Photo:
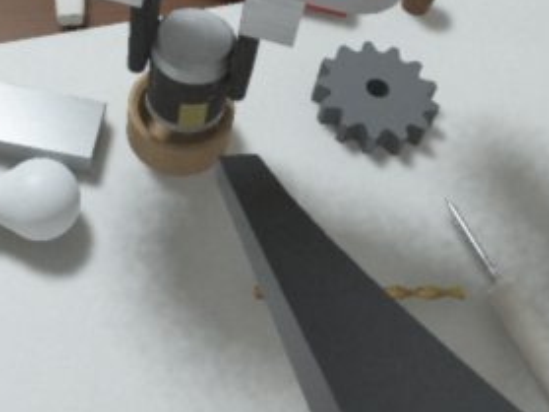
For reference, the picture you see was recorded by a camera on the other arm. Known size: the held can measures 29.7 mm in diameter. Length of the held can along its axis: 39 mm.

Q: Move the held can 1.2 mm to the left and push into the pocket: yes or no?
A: Yes. It's already straight, so go ahead.

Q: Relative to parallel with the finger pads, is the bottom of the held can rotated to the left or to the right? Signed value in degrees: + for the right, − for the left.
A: 0
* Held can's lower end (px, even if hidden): (184, 103)
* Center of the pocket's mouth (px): (181, 105)
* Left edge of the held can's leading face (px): (151, 97)
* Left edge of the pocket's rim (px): (138, 98)
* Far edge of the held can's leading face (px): (188, 76)
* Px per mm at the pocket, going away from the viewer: 2.2
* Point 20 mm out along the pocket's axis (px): (185, 73)
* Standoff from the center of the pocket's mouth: 1.3 mm
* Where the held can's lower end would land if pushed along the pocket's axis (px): (184, 105)
